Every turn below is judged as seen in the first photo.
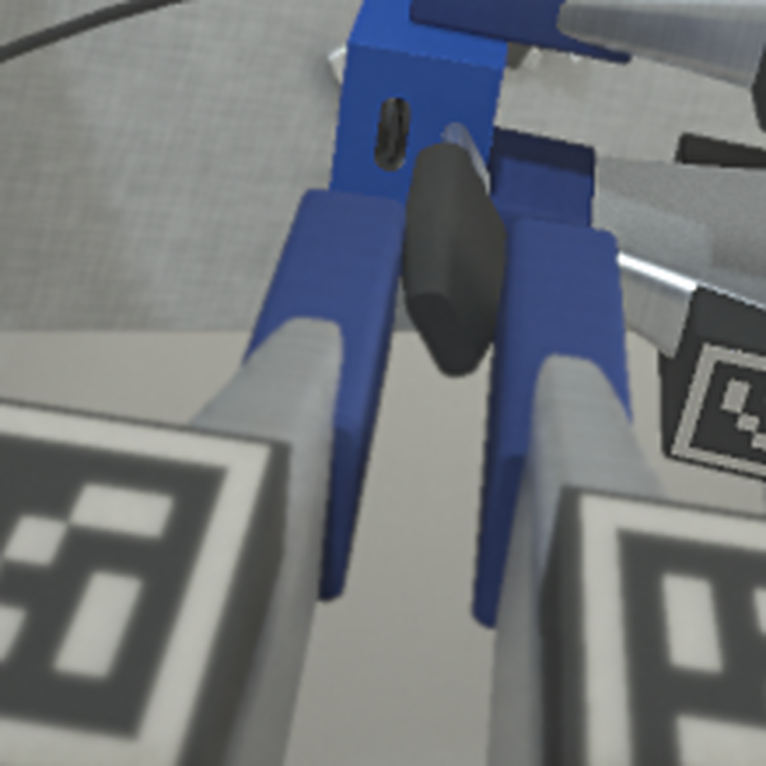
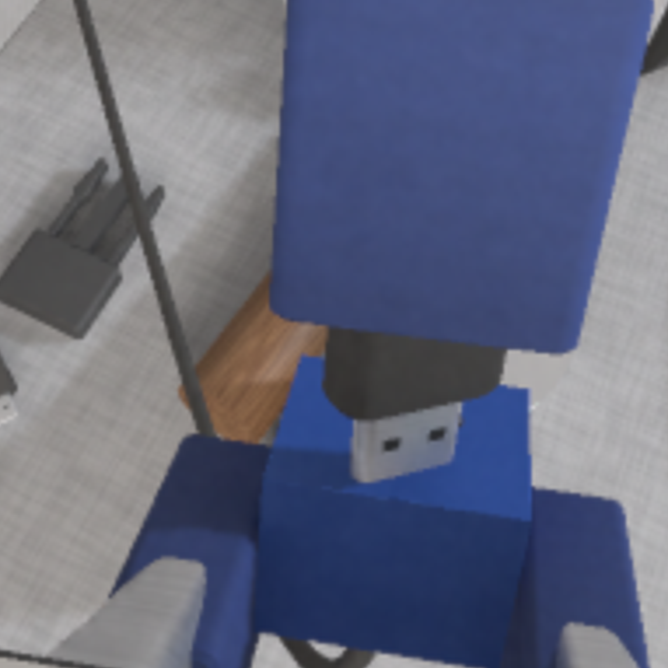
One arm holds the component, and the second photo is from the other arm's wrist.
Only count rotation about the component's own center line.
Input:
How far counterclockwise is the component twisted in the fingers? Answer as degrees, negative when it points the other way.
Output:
29.7
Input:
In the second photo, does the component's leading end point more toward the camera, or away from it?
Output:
away
